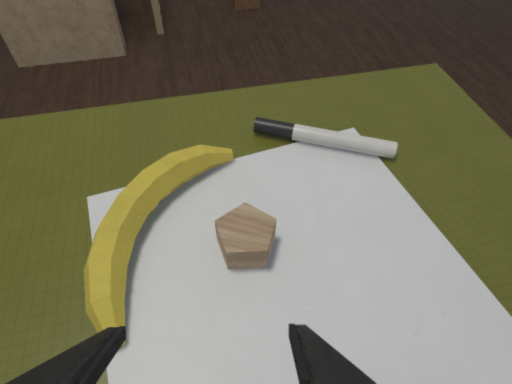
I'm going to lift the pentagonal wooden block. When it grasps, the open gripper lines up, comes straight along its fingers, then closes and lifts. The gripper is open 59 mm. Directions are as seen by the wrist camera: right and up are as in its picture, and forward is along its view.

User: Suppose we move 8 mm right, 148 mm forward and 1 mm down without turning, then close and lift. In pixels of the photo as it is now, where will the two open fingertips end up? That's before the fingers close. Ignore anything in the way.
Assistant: [204, 259] and [281, 258]

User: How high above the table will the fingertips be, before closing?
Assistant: 5 mm

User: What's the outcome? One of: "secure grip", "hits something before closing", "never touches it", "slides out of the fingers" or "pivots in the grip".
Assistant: secure grip

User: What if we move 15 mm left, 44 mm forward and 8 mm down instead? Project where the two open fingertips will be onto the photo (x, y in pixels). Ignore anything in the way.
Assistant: [128, 312] and [250, 311]

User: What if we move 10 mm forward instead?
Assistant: [133, 322] and [285, 320]
